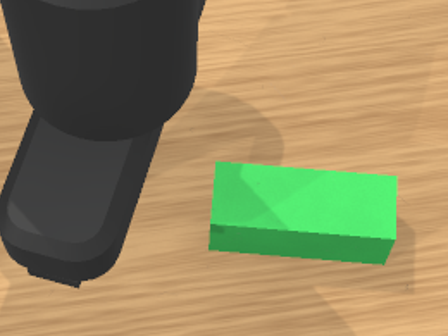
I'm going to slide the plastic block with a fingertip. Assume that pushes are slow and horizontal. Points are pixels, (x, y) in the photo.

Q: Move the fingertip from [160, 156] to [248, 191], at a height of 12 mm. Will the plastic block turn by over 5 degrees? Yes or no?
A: No

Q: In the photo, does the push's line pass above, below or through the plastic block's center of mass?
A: Through it

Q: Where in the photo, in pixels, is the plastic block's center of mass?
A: [301, 213]
